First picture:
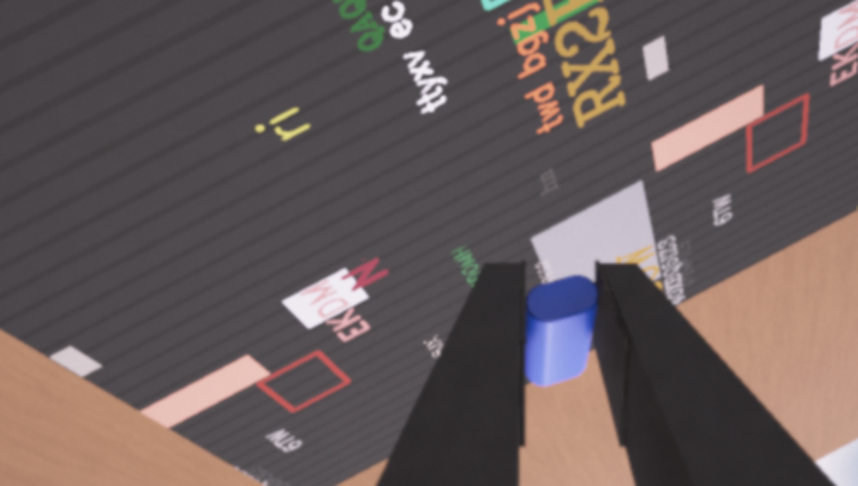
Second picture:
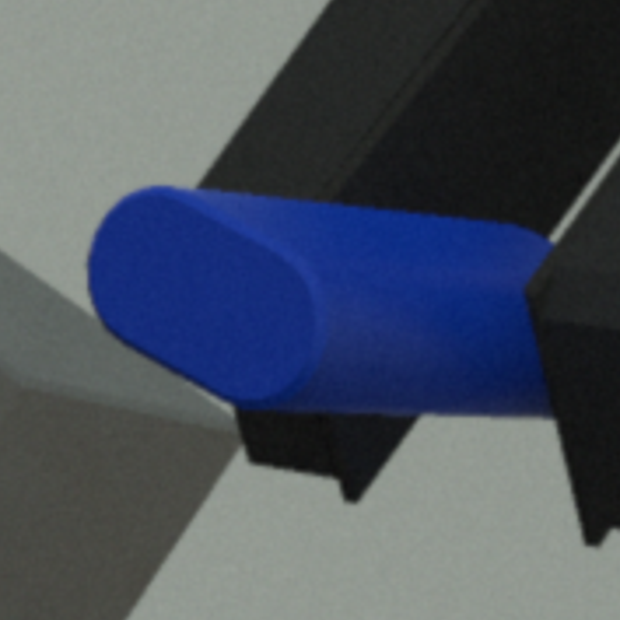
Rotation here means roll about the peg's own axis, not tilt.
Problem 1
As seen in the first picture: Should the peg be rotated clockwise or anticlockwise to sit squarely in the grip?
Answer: Clockwise

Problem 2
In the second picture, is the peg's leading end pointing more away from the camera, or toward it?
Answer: Toward
